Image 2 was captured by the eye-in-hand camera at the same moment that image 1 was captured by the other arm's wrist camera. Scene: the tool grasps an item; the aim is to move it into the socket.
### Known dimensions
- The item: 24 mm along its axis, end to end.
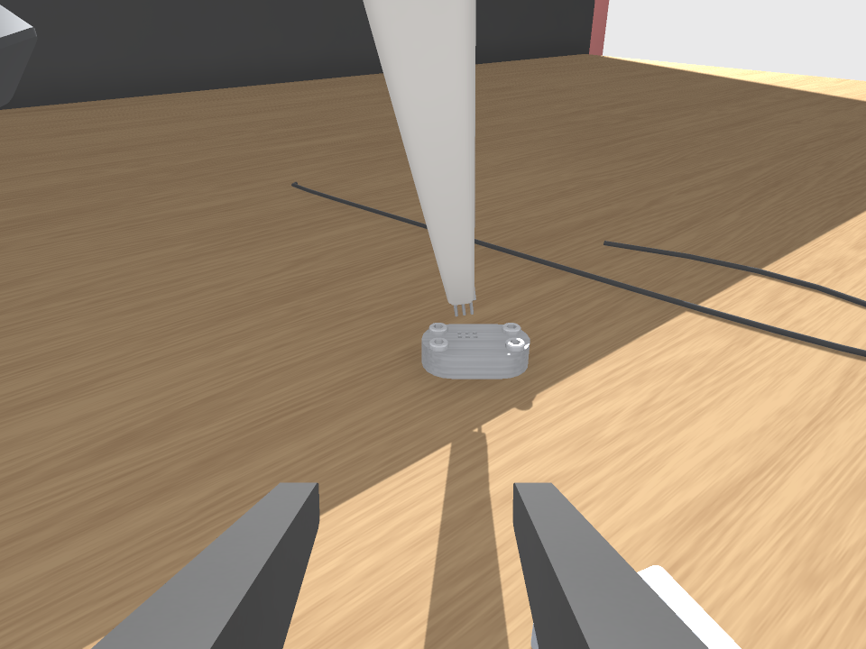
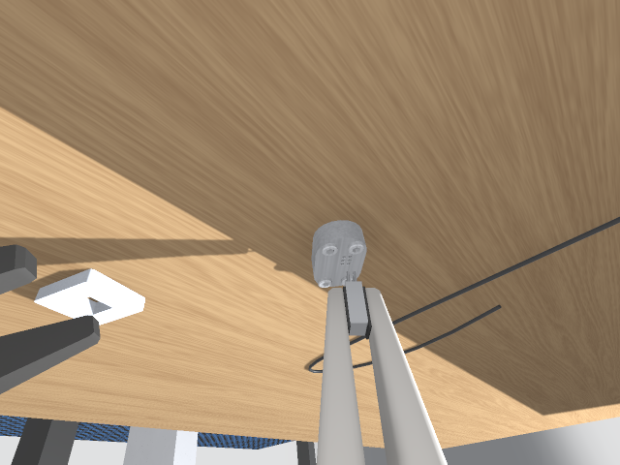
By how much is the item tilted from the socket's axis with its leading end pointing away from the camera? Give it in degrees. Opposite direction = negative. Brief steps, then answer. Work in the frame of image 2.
Leading end at (350,276)
20 mm back along its center line: (356,320)
If it were straight, that would be at (360,324)
The difference has a component of 3.8 px toward the camera
At about 1.16 px/mm, that's 3.8 / 1.16 = 3.3 mm
Its rear end leans asin(3.3 / 20) = 9° that way, so its leading end points away from the camera
Answer: 9
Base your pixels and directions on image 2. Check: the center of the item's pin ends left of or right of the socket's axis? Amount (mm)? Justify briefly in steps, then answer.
Leading end at (350,276), socket at (346,260)
Gap along the axis ≈ 8.3 mm
Pushed straight in, it lands at (346,258)
Its miss has a component of 0.9 px right
Scale that way ≈ 2.48 px/mm
Offset = 0.9 / 2.48 = 0.4 mm
Answer: Right, 0.4 mm
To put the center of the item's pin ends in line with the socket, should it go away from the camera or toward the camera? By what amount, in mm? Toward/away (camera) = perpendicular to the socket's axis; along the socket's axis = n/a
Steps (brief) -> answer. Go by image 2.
Image 2: leading end at (350,276), socket at (346,260)
Image 1: leading end at (464,312), socket at (467,334)
Let g be the gap along the axis, d the offset away from image 2's camera, and s the offset to the right in image 2
s ≈ 0.3 mm
In image 2 it looks 6.3 mm out along the axis: 0.84 g + 0.55 d = 6.3
In image 1 it looks -1.3 mm across the axis (right is positive): 0.95 d - 0.3 s = -1.3
Solving: g = 8.3 mm, d = -1.3 mm
Answer: Away, 1.3 mm
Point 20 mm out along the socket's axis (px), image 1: (469,279)
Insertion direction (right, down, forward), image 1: [-0.01, 0.88, 0.48]
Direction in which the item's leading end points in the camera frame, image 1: [0.14, 0.82, 0.55]
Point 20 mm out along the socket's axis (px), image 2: (355,305)
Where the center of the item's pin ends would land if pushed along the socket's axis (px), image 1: (463,334)
